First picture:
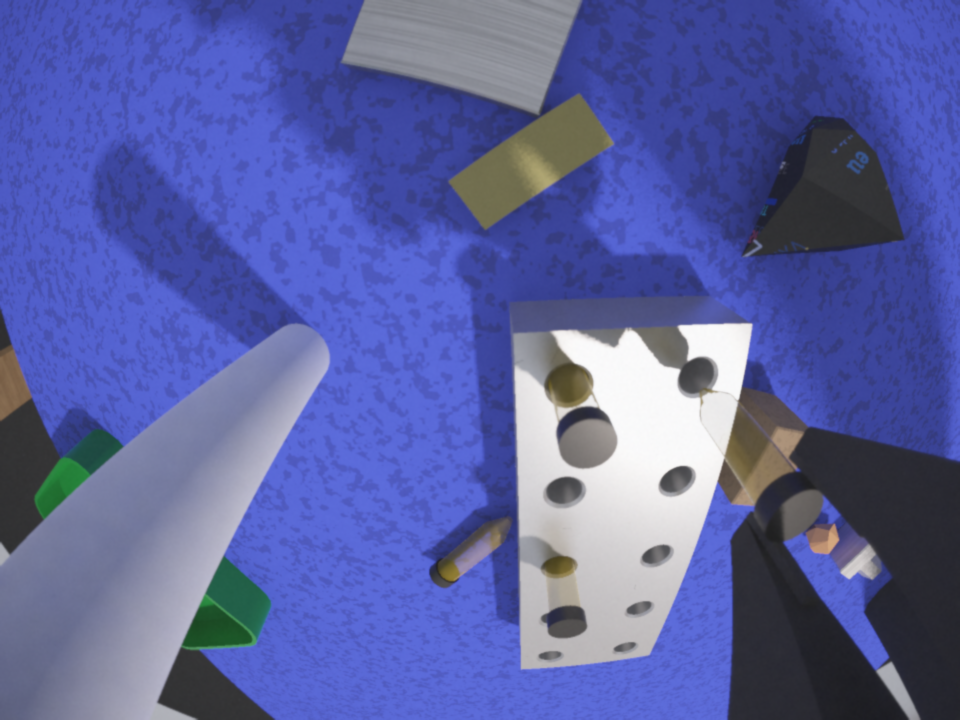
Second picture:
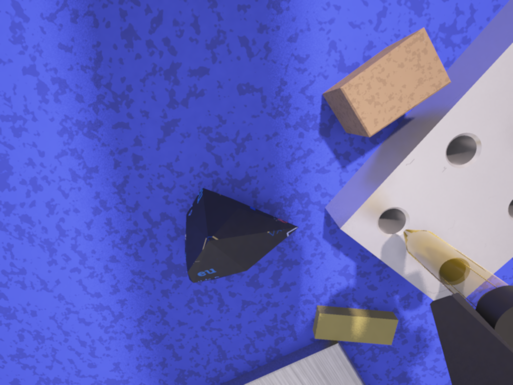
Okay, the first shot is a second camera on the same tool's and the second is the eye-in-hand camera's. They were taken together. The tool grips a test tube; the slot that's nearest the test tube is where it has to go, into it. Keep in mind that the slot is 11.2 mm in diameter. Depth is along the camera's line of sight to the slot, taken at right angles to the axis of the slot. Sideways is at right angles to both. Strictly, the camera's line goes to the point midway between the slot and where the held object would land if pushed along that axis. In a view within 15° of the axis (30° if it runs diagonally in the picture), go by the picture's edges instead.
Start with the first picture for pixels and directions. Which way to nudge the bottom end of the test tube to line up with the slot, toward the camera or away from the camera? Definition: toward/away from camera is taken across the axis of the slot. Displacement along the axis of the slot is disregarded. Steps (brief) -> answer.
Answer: The first picture: tip at (703, 392), slot at (698, 377)
The second picture: tip at (406, 232), slot at (393, 222)
Let g be the gap along the axis, d the offset away from the first picture's camera, and s the offset downward in the first picture
s ≈ 1.5 mm
In the first picture it looks 3.8 mm out along the axis: 0.61 g + 0.79 d - 0.01 s = 3.8
In the second picture it looks 5.8 mm out along the axis: 0.55 g - 0.59 d + 0.59 s = 5.8
Solving: g = 7.7 mm, d = -1.1 mm
So: Away
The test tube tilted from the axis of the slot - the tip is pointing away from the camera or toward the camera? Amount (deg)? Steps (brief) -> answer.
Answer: Tip at (703, 392)
30 mm back along its center line: (756, 461)
If it were straight, that would be at (759, 461)
The difference has a component of 1.7 px toward the camera
At about 2.95 px/mm, that's 1.7 / 2.95 = 0.6 mm
Its rear end leans asin(0.6 / 30) = 1° that way, so its tip points away from the camera
So: 1° away
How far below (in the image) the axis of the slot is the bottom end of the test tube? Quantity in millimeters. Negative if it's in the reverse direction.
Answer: 1.5
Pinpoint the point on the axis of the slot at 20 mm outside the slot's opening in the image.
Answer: (730, 415)
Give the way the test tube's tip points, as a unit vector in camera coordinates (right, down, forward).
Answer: [0.05, -0.41, 0.91]
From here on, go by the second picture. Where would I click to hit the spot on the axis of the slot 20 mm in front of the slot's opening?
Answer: (421, 245)
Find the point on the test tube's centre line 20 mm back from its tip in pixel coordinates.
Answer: (441, 260)
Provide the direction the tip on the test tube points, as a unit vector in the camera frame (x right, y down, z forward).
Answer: [-0.01, -0.29, 0.96]
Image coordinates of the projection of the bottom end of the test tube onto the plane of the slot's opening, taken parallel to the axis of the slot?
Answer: (396, 224)
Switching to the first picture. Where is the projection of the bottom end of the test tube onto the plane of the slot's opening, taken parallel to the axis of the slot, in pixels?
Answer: (692, 379)
